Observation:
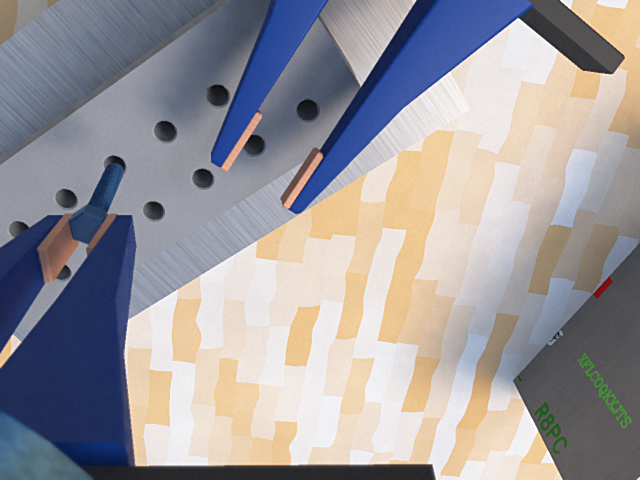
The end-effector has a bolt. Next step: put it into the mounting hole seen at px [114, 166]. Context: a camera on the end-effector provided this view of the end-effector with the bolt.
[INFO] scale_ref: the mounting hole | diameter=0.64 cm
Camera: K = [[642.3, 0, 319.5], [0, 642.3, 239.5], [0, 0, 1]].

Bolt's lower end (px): [114, 170]
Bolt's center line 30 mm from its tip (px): [92, 219]
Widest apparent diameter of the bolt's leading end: 19 px
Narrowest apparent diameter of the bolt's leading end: 16 px
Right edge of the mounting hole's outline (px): [124, 165]
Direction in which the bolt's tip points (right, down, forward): [-0.11, -0.47, 0.88]
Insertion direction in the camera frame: [-0.06, -0.46, 0.89]
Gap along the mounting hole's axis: 0.019 m
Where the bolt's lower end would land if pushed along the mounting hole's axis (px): [129, 147]
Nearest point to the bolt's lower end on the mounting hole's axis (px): [98, 191]

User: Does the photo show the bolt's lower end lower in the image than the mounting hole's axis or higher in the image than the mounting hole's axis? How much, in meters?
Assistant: Higher, 0.006 m

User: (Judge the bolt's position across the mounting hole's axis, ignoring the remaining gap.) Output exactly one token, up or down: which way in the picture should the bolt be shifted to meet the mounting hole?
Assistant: down

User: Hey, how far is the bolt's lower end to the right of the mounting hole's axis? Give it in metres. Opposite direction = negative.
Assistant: 0.005

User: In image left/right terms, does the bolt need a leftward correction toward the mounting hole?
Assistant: Yes

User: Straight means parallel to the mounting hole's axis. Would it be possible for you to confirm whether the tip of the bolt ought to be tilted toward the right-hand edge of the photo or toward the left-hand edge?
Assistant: It ought to be tilted toward the right-hand edge.

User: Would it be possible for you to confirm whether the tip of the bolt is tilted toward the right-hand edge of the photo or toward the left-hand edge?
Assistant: It is tilted toward the left-hand edge.
